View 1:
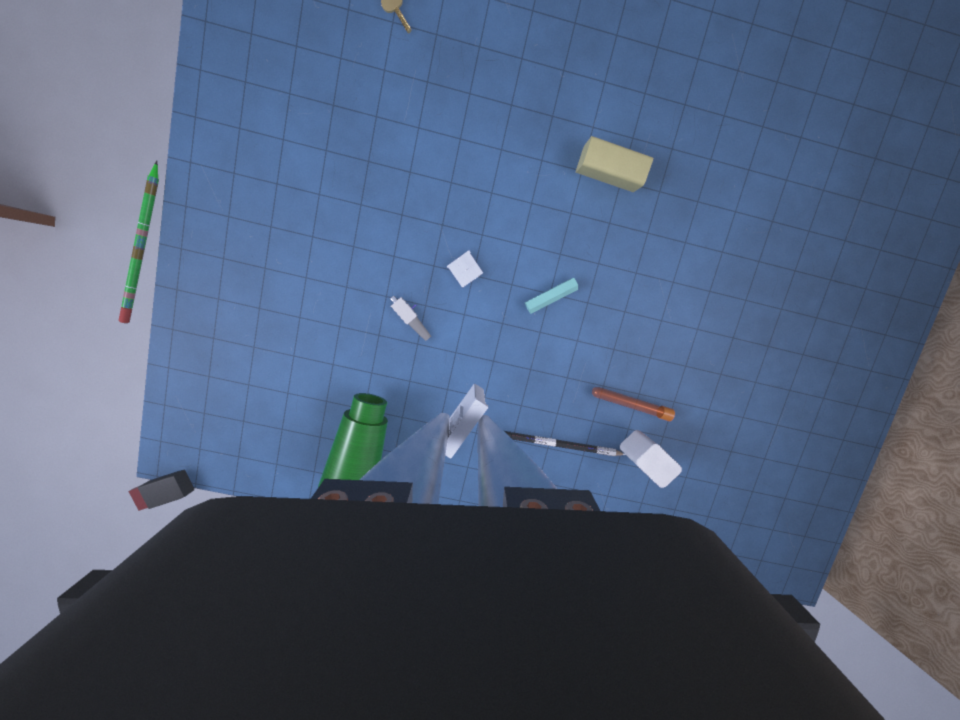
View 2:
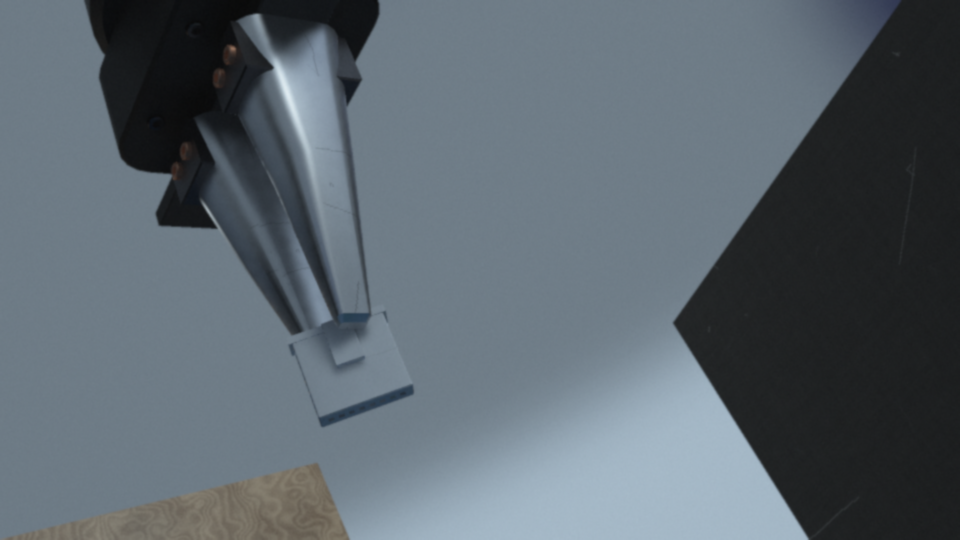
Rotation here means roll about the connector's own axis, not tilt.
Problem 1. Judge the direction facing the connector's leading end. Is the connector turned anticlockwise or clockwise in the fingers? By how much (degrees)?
anticlockwise, 31°
